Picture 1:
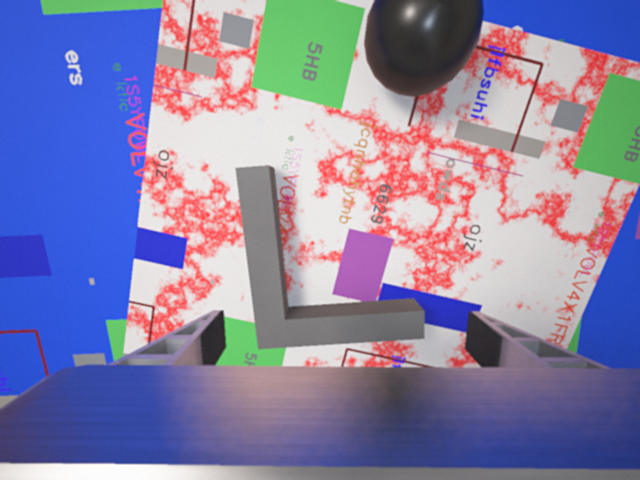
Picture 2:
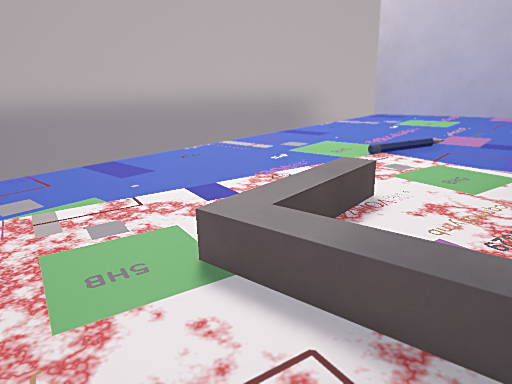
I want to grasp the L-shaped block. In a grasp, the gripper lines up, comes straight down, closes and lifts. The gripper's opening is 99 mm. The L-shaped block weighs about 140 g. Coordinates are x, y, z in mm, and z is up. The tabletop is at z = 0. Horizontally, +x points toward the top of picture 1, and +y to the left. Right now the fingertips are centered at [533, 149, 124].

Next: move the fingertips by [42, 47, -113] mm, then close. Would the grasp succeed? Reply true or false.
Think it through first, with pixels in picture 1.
Open fingertips: [211, 207] and [337, 208]
Their height above the table: 11 mm
Way in: clear.
The fingers overlap it by 14 mm from their tips.
Width at the pads: 23 mm
Once gripped, the pads press on it head-on.
Weight: about 140 g
Center of mass: [304, 286], 73 mm horizontally from the middle of where it's gripped
The pads can hold that.
Answer: true

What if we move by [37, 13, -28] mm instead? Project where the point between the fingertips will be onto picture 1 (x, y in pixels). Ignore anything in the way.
[316, 229]

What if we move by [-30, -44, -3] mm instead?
[444, 390]

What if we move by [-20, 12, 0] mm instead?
[316, 371]

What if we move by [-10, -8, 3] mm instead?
[366, 355]
